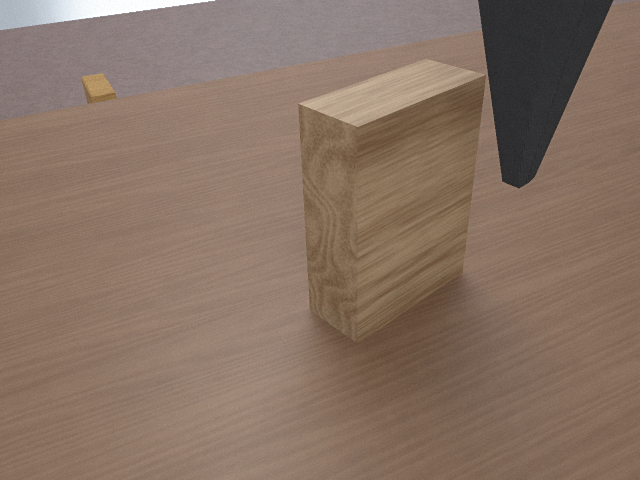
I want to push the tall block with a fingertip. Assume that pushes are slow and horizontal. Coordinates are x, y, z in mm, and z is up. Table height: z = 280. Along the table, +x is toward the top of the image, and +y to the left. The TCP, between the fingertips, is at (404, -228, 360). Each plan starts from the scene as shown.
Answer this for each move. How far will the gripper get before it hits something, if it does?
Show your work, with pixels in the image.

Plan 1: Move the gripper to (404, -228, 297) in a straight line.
Path of the gripper's tip: (518, 183) to (493, 330)
Height above the table: 80 mm to 17 mm
Nothing is in the way.
Answer: All the way

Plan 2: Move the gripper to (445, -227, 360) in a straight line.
Path of the gripper's tip: (518, 183) to (487, 130)
Height above the table: 80 mm to 80 mm
Nothing is in the way.
Answer: All the way
